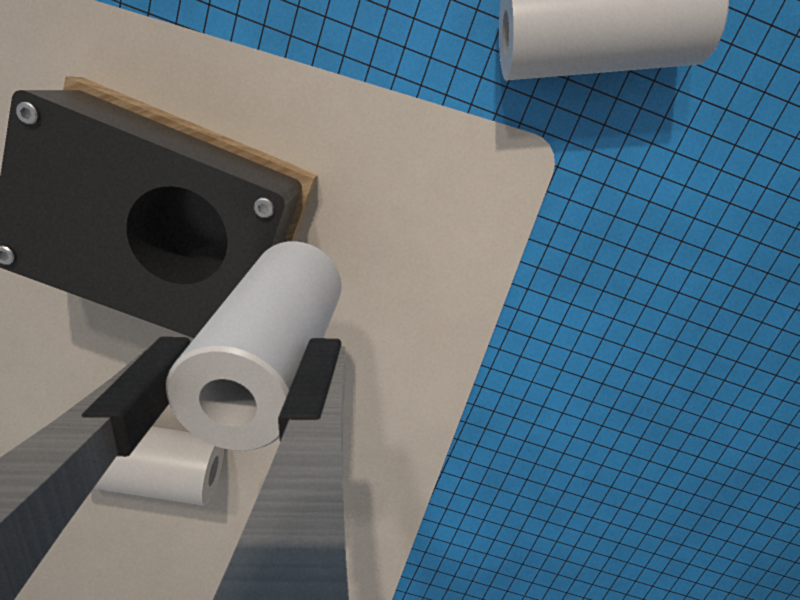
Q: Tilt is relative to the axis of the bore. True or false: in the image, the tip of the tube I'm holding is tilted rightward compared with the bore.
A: True
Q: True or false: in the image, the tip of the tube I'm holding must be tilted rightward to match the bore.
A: False
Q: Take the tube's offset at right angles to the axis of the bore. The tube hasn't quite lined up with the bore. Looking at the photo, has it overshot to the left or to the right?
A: It has overshot to the right.
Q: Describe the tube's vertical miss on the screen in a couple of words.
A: Too far down
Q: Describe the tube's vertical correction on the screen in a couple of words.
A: Move it up
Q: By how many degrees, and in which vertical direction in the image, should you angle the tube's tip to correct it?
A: 6° down
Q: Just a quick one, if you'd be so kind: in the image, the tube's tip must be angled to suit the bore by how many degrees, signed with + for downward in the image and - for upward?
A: +6°
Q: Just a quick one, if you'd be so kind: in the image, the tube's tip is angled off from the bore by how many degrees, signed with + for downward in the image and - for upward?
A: -6°
